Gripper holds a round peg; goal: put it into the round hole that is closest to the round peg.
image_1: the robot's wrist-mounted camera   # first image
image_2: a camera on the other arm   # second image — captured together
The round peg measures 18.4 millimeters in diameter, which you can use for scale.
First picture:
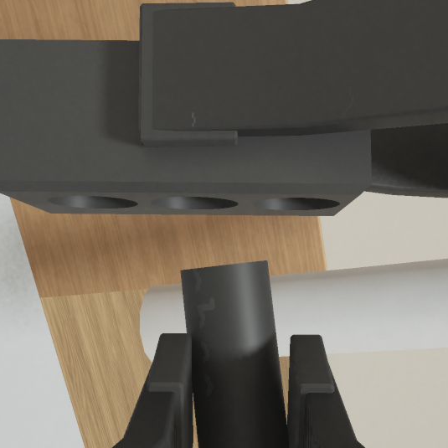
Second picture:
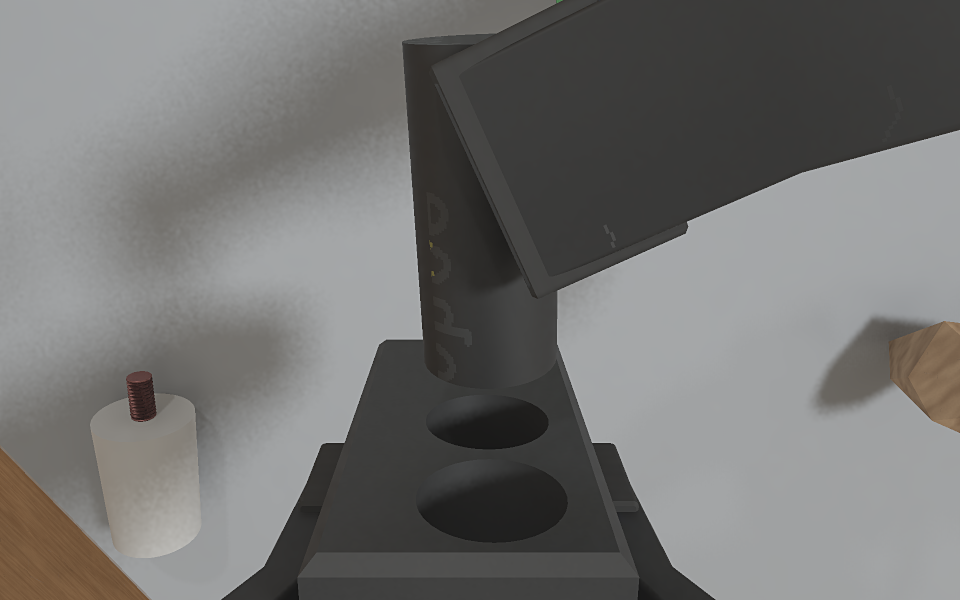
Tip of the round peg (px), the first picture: (224, 265)
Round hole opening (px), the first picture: (194, 203)
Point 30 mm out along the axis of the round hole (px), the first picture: (191, 347)
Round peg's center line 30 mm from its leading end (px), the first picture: (240, 411)
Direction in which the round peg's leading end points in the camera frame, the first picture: [-0.11, -0.99, 0.11]
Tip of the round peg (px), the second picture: (490, 355)
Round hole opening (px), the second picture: (487, 419)
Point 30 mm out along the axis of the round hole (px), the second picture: (488, 226)
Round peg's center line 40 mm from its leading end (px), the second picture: (481, 51)
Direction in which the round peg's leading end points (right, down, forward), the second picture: [0.04, 0.91, 0.40]
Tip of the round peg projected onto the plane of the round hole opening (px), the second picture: (489, 439)
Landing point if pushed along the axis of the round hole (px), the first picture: (224, 203)
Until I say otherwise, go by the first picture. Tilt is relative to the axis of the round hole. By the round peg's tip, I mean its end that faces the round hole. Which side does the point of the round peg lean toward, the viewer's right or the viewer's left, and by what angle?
The viewer's left, 7.2°
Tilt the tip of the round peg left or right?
Right
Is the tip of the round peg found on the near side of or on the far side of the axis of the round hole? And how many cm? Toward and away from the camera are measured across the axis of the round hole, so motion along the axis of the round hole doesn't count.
Near side, 0.05 cm
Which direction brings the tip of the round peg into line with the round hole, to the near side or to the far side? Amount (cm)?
Far side, 0.05 cm
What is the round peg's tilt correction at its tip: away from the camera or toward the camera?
The tip needs 1.8° away from the camera.
